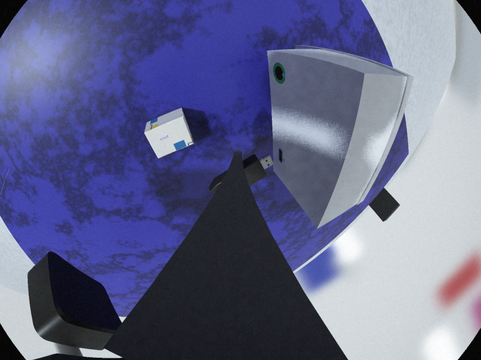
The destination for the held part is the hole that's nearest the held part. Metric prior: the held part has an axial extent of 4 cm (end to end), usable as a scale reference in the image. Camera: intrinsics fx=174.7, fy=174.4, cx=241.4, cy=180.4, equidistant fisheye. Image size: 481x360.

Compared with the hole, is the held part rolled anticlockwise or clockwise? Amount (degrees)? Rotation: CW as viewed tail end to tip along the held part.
Unclear from this view: somewhere between 12° clockwise and 21° anticlockwise. I'd look again from closer, or from another side.

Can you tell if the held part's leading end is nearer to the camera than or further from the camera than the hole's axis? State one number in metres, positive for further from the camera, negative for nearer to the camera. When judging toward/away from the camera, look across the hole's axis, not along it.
0.000

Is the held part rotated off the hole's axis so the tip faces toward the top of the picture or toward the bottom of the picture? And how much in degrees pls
11° up

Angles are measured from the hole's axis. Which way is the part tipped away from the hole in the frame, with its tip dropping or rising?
rising

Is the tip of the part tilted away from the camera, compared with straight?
No

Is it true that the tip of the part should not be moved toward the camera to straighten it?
Yes
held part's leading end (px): (271, 158)
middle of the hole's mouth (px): (280, 155)
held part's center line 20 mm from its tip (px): (242, 176)
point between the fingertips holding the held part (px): (239, 172)
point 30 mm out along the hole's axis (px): (233, 173)
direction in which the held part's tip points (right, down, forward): [0.85, -0.51, -0.10]
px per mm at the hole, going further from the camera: 0.7
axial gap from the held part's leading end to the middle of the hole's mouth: 0.006 m
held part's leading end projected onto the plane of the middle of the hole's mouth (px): (280, 155)
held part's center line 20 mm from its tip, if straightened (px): (239, 170)
